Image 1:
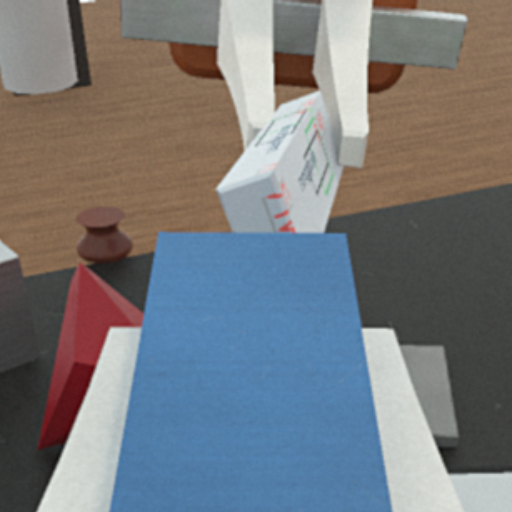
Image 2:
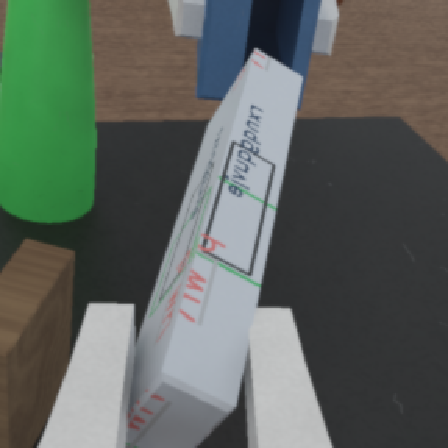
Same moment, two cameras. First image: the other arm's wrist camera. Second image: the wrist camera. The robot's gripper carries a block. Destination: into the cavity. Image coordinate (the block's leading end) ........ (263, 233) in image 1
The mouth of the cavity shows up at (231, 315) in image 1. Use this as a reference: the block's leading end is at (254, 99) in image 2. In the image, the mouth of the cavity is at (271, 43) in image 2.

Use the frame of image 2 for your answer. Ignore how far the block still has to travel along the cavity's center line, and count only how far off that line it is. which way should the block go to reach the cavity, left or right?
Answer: right

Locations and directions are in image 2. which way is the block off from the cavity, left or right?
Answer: left

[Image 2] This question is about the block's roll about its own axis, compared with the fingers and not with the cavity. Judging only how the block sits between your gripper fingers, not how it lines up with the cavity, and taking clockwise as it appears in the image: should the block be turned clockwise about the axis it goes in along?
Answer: No

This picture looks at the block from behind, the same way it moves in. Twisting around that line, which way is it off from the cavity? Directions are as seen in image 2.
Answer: Clockwise.

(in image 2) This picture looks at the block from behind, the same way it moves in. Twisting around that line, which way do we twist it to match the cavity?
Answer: Counterclockwise.

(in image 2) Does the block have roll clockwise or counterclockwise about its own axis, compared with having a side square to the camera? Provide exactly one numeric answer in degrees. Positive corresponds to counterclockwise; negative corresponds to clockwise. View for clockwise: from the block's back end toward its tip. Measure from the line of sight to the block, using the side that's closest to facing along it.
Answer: -16.5

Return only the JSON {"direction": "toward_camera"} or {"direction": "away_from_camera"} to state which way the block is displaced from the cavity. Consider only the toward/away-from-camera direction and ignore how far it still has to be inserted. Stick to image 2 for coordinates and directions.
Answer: {"direction": "away_from_camera"}

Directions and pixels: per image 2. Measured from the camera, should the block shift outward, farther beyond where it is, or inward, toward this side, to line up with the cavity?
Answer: Inward

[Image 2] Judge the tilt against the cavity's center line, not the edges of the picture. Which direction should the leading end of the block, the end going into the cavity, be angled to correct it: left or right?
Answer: left

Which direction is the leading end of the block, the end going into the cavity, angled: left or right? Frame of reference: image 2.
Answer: right

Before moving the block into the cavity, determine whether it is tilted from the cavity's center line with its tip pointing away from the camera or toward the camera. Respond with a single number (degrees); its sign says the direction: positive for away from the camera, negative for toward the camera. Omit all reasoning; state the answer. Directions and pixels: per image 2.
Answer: -7.2

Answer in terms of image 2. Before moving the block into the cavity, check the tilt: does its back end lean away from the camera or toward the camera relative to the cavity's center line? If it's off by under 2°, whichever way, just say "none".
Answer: away
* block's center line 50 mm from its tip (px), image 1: (297, 165)
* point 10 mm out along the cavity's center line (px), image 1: (232, 278)
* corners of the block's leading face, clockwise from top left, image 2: (257, 51), (298, 76), (251, 143), (213, 121)
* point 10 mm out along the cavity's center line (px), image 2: (274, 58)
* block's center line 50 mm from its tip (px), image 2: (209, 266)
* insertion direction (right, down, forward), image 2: [-0.01, -0.64, 0.77]
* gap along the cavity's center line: 0.0287 m
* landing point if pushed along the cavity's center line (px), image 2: (248, 52)
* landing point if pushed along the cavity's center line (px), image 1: (265, 329)

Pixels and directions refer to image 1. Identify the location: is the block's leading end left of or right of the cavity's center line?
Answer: right

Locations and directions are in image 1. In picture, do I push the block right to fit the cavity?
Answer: No
